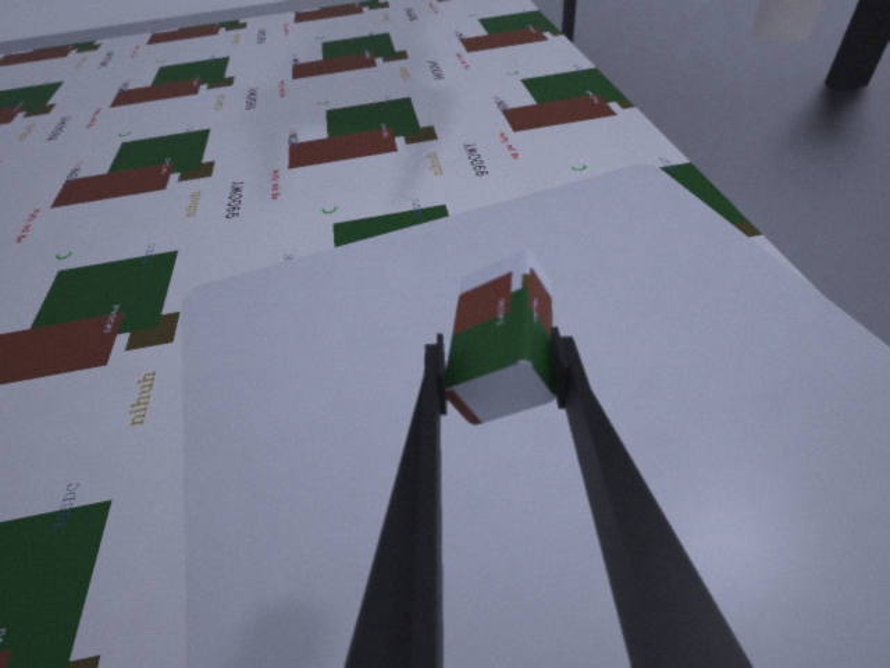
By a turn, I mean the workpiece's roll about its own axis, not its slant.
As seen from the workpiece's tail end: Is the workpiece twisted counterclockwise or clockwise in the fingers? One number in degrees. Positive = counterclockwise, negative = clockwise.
30
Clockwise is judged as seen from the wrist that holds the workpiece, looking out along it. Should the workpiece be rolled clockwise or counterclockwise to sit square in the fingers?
Clockwise
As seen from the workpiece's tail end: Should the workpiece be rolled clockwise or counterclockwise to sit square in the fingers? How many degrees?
30° clockwise
